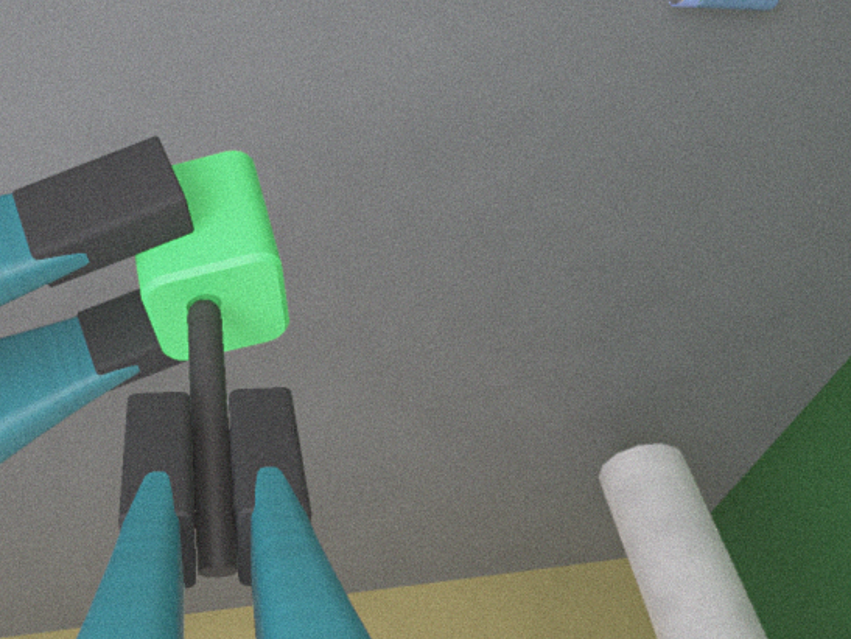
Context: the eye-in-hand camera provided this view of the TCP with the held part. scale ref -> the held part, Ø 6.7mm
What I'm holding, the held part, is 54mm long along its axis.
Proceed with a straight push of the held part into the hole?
Not yet. Swing the held part's rear end 7° to the right, pivoting on its tip. Move the held part 1.3 mm further from the camera. Then slide it straight in.

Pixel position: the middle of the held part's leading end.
(203, 302)

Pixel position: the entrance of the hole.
(204, 305)

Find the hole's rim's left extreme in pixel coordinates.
(186, 308)

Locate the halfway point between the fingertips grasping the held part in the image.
(210, 427)

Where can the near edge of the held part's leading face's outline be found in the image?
(202, 297)

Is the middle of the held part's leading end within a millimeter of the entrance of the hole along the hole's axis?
yes

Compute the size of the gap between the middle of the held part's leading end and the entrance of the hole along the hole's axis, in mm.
0.2 mm

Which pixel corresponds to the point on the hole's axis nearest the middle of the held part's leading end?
(204, 306)

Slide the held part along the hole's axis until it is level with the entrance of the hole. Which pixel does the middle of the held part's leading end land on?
(203, 301)
